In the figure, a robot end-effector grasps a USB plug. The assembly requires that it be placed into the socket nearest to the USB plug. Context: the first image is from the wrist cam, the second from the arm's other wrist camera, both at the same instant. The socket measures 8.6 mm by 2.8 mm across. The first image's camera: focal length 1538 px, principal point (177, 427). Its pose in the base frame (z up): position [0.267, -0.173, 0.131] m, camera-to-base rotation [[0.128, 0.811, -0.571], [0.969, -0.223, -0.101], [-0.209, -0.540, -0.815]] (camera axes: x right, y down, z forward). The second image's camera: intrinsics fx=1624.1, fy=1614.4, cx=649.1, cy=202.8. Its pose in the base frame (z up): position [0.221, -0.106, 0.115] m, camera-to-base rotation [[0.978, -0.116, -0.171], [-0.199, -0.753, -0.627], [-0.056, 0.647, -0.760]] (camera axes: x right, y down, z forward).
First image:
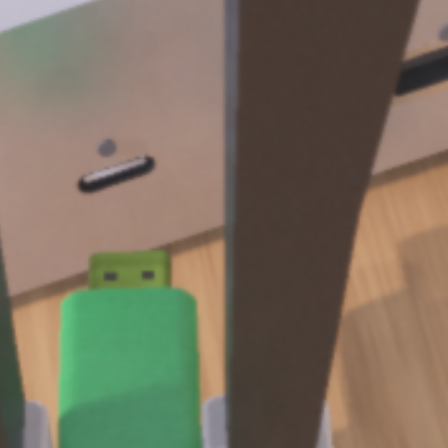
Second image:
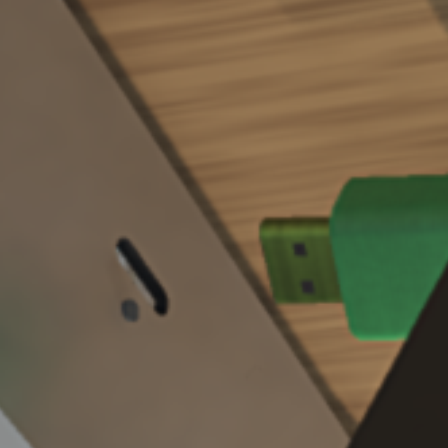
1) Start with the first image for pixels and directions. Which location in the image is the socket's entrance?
(116, 174)

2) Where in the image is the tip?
(129, 257)

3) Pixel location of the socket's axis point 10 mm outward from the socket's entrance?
(137, 243)

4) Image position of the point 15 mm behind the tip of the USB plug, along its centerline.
(130, 380)

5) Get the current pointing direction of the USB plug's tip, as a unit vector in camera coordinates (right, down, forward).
[-0.02, -0.83, 0.55]

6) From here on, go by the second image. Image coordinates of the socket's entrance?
(143, 276)

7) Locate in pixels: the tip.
(269, 261)

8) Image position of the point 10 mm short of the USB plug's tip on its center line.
(384, 258)

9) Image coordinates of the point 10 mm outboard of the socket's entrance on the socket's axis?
(246, 254)

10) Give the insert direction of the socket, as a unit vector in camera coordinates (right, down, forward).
[-0.95, 0.20, 0.24]

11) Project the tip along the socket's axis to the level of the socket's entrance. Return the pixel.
(149, 287)

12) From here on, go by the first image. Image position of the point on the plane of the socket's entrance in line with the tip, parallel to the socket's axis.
(105, 178)

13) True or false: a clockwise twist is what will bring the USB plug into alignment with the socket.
False

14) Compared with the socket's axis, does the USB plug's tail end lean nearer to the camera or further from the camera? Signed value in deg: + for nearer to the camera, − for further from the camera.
-1

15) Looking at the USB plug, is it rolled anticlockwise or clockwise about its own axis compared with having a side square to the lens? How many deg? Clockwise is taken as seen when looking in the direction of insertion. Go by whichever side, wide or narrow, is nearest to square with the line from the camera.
3° anticlockwise

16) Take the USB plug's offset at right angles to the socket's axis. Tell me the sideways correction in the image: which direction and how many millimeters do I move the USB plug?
Right, 1.2 mm

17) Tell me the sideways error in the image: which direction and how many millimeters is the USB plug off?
Left, 1.2 mm

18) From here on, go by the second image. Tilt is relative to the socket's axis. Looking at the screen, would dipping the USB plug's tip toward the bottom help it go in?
Yes

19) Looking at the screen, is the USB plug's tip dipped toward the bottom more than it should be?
No
